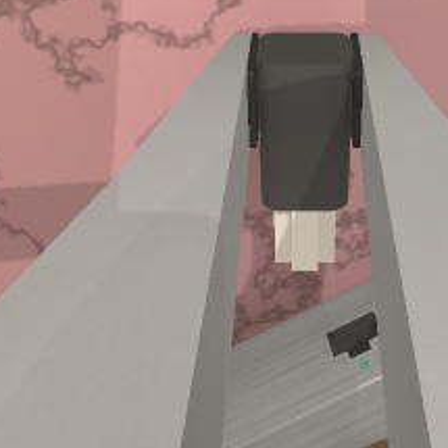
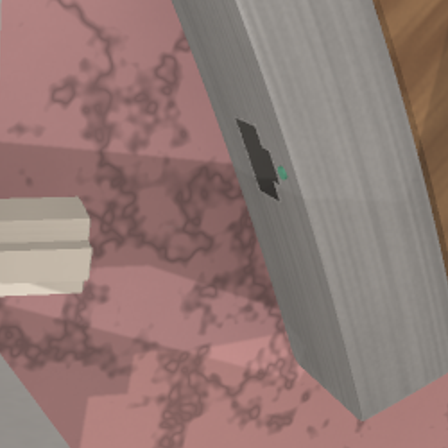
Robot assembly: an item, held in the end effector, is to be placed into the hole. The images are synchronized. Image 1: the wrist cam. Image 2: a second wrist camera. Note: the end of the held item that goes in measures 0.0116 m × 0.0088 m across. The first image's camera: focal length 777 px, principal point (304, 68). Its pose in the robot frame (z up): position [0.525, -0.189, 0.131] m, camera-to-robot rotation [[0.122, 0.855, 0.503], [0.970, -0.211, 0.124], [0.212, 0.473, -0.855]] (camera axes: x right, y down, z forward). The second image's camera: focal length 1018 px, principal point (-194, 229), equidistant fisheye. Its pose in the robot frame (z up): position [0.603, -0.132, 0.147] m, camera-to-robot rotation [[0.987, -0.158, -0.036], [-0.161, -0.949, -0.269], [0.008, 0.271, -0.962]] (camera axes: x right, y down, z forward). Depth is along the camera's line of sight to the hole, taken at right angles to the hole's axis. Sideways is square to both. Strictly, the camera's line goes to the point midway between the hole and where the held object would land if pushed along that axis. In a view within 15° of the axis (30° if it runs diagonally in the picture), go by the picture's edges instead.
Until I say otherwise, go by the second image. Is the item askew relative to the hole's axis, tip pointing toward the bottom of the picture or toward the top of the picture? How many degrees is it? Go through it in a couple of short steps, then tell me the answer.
Tip at (81, 244)
10 mm back along its center line: (11, 247)
If it were straight, that would be at (17, 275)
The difference has a component of 27.9 px toward the top of the picture
At about 7.26 px/mm, that's 27.9 / 7.26 = 3.8 mm
Its tail end leans asin(3.8 / 10) = 22° that way, so its tip points toward the bottom of the picture
Answer: 22° down

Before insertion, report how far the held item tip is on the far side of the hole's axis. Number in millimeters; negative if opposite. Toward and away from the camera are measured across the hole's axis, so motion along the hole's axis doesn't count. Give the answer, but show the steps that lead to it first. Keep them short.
The second image: tip at (81, 244), hole at (257, 159)
The first image: tip at (304, 252), hole at (353, 333)
Let g be the gap along the axis, d the offset away from the second image's camera, and s the offset downward in the second image
s ≈ -0.1 mm
In the second image it looks 27.1 mm out along the axis: 0.95 g + 0.31 d = 27.1
In the first image it looks 18.2 mm out along the axis: 0.65 g + 0.74 d - 0.15 s = 18.2
Solving: g = 28.7 mm, d = -0.7 mm
Answer: -0.7

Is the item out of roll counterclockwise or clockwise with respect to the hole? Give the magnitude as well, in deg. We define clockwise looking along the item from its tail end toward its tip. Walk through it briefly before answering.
Across its tip, its midline runs from (77, 280) to (85, 207)
Matched to the hole, that would run from (79, 284) to (83, 204)
So it's rolled about 12° clockwise
Answer: 12° clockwise

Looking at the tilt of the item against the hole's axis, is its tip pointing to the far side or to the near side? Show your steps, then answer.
If it were straight, the item would be seen about 83° from end-on
It's seen about 75° from end-on
Its tail end leans 83 - 75 = 8° to the near side, so its tip points to the far side
Answer: Far side
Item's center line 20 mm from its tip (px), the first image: (304, 170)
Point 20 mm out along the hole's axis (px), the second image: (137, 218)
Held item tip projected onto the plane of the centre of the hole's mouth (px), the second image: (259, 157)
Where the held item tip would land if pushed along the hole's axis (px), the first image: (356, 335)

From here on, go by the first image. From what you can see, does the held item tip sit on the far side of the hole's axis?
No

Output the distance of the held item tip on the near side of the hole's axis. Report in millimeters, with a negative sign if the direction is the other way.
+0.9

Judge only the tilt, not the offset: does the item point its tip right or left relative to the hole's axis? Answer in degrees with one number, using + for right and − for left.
-24

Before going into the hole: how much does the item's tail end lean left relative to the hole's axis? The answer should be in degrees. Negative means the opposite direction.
-24
